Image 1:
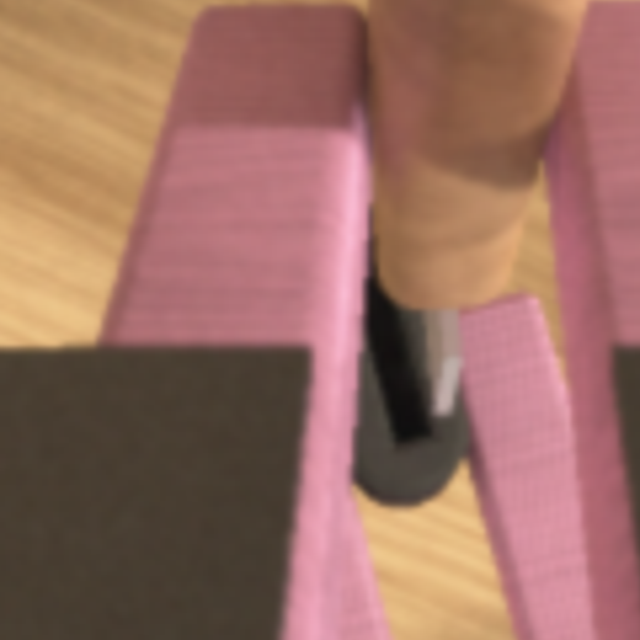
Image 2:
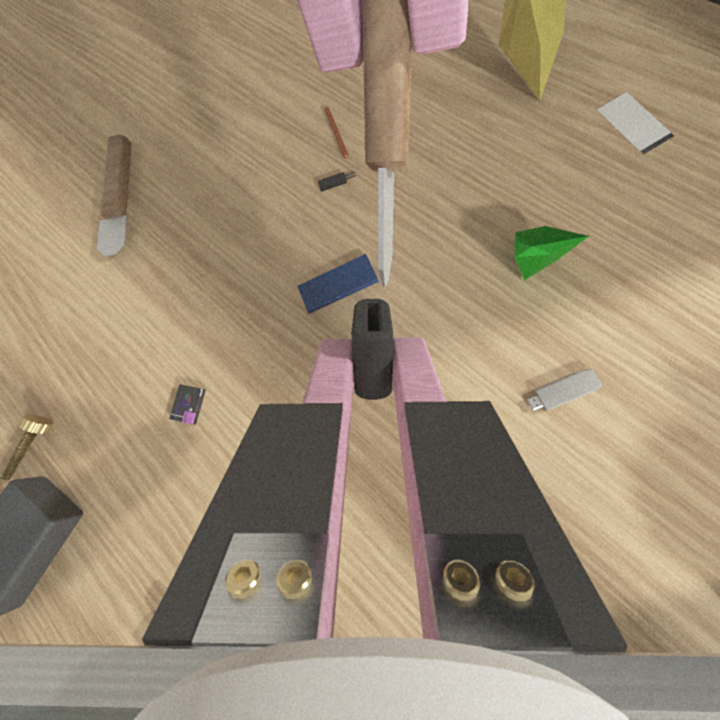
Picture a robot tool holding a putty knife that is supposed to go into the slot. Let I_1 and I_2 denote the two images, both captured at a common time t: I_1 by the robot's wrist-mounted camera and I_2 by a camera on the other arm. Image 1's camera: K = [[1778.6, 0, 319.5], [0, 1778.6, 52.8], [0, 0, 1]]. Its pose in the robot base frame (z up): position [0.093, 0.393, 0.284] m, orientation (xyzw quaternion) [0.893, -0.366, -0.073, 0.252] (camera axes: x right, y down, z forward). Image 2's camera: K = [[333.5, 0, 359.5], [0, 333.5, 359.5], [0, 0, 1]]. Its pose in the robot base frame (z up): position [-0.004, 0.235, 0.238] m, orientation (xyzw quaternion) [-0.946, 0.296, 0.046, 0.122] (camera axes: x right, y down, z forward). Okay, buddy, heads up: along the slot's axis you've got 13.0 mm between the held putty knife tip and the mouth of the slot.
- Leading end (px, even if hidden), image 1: [427, 307]
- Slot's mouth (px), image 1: [380, 318]
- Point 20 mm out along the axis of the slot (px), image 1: [382, 288]
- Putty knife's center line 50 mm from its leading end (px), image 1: [443, 177]
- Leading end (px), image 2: [385, 283]
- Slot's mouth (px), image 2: [373, 314]
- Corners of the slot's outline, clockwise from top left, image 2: [367, 301], [378, 301], [380, 330], [367, 330]
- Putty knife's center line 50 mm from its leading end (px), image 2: [387, 122]
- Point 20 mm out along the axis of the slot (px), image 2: [372, 264]
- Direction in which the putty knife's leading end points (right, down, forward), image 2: [0.02, 0.90, 0.44]
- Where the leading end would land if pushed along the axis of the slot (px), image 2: [385, 316]
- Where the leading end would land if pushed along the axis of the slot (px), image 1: [423, 326]
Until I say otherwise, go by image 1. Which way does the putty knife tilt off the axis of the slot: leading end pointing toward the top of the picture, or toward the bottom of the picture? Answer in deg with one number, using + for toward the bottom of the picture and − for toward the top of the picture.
3
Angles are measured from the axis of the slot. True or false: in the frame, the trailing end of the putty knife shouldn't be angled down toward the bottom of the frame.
False
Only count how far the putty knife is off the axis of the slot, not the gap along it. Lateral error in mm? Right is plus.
5.2 mm
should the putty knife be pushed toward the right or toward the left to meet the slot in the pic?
toward the left
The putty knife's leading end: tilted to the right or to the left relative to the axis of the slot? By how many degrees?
0°
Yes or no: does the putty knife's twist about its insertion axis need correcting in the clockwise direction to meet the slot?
No
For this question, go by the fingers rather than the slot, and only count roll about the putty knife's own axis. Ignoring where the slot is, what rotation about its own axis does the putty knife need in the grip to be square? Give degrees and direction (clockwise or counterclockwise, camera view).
5° clockwise
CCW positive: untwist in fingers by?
-5°
